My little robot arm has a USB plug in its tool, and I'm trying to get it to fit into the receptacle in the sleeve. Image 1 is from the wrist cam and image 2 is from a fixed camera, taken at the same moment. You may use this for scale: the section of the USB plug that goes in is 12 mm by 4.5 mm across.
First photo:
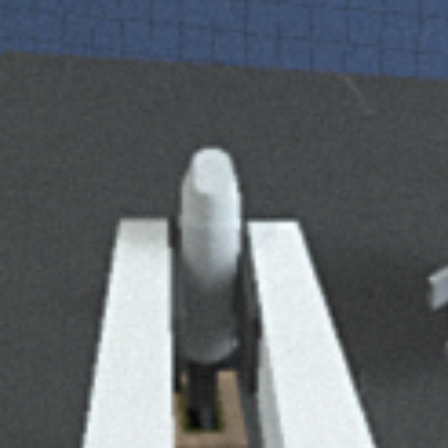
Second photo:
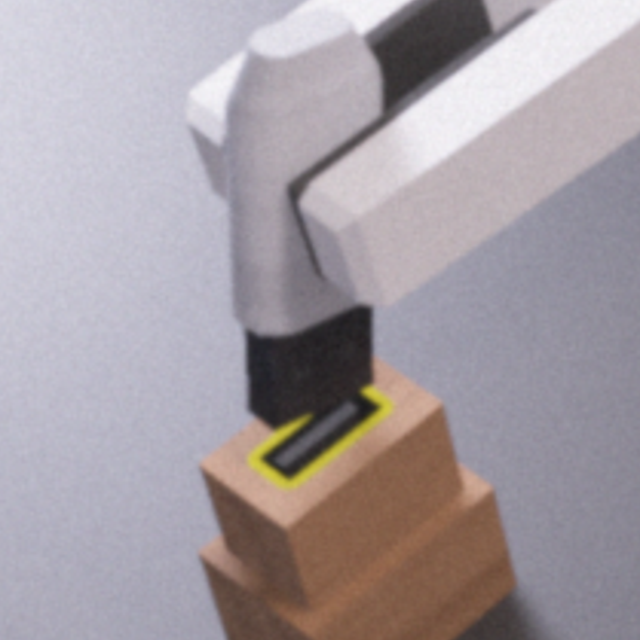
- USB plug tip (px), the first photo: [200, 381]
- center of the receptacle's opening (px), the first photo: [200, 407]
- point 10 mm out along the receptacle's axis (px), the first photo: [200, 354]
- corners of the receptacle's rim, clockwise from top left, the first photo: [182, 386], [212, 385], [219, 429], [188, 430]
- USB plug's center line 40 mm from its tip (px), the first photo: [211, 181]
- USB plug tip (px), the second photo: [311, 399]
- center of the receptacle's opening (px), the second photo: [320, 433]
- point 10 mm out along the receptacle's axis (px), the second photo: [301, 363]
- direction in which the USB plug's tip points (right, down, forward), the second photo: [-0.06, 0.79, 0.61]
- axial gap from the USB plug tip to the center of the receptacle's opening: 5 mm
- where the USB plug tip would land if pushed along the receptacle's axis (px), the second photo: [321, 433]
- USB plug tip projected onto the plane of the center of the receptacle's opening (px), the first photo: [200, 407]

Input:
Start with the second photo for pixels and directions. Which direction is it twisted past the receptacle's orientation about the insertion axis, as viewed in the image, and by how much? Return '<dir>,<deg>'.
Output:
clockwise,3

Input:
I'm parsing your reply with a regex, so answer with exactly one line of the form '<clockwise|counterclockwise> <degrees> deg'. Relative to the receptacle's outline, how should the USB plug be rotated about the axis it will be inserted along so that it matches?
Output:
counterclockwise 3 deg

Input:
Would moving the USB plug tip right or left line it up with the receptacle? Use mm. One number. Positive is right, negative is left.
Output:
0

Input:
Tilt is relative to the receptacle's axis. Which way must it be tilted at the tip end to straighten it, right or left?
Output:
right

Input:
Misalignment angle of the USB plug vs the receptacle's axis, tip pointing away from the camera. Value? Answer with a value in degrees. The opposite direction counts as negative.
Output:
-8

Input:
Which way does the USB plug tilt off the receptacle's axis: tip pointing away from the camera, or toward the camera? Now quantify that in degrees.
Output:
toward, 8°

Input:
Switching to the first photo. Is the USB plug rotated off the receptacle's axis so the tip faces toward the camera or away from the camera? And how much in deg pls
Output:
away, 13°

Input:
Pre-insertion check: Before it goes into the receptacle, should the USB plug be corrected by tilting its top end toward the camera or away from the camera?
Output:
Its top end should be tilted 13° away from the camera.

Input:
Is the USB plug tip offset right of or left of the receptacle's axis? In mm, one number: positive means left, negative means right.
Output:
0
